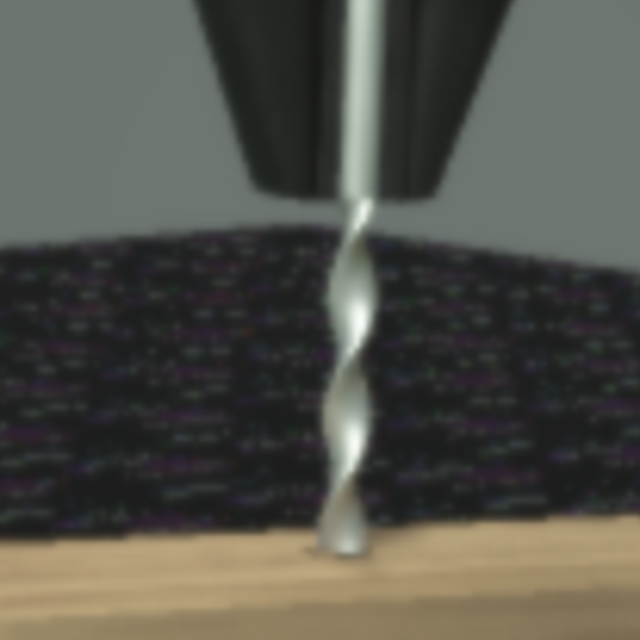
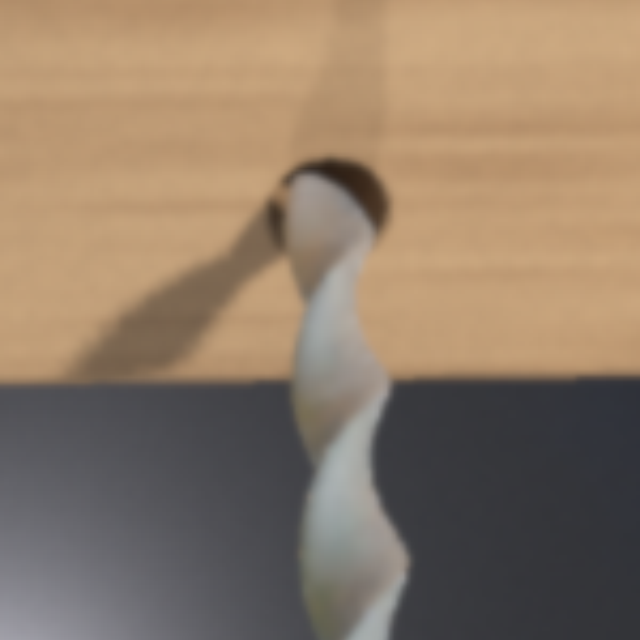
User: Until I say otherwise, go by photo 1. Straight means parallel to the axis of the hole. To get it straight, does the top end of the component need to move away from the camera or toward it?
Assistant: Toward
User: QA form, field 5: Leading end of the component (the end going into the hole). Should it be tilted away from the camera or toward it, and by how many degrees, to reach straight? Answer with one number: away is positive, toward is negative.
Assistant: 4°
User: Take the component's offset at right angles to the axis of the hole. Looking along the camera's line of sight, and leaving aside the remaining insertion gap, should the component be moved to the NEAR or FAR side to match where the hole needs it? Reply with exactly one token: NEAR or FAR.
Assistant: FAR
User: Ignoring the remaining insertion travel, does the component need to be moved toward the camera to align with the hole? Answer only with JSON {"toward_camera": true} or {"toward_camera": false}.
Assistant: {"toward_camera": false}
